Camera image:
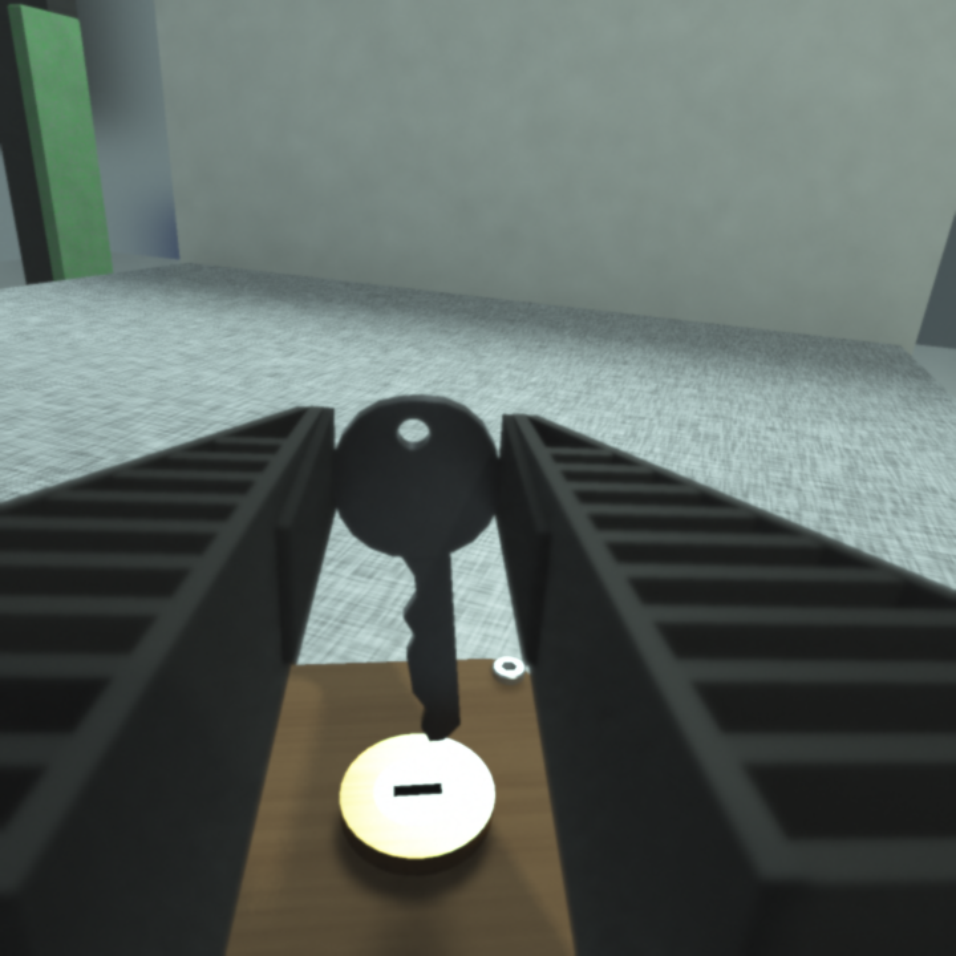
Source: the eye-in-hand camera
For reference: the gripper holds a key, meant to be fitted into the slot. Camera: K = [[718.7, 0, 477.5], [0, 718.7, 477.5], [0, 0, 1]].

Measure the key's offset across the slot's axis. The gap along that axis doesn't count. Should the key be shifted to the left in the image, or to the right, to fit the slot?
It should be shifted to the left.
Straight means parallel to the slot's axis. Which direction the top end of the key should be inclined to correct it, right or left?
It should be inclined to the right.
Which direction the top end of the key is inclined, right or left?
It is inclined to the left.
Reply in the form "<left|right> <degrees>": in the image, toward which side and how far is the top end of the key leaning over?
left 6
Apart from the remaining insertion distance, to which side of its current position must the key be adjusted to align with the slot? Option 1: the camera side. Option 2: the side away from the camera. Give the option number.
2
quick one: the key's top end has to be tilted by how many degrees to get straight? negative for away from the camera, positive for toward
+2°
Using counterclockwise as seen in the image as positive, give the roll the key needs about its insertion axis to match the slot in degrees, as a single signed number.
4
